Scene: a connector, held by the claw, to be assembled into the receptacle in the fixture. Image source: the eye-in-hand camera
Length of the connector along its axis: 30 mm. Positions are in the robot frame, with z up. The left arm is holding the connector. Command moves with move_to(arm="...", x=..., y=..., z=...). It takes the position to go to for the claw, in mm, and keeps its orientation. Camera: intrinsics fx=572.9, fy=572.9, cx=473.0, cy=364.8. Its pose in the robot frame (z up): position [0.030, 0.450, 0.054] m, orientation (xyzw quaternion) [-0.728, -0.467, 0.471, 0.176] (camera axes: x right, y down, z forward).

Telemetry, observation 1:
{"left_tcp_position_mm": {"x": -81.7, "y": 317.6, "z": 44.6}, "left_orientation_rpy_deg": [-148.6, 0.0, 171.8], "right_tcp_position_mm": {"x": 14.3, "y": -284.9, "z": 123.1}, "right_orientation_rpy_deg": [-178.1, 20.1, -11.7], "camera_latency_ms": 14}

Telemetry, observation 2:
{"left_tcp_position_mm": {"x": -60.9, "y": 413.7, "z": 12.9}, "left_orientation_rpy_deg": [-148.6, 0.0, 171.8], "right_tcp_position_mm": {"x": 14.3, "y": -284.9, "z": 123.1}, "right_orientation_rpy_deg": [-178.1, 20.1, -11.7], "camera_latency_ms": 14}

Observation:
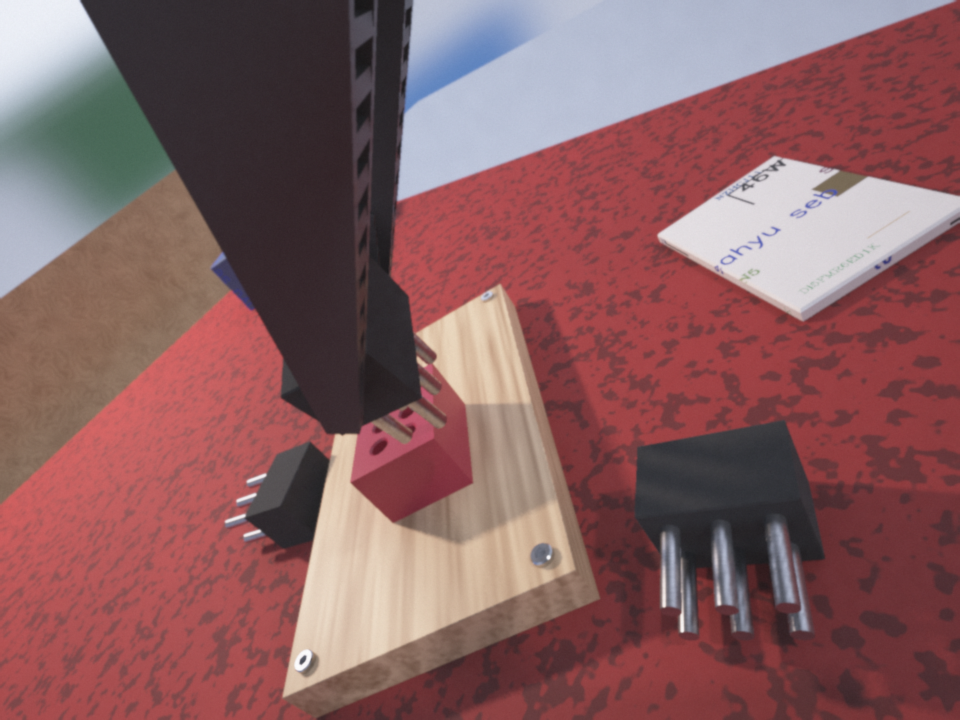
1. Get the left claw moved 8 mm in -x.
move_to(arm="left", x=-68.9, y=413.7, z=12.9)
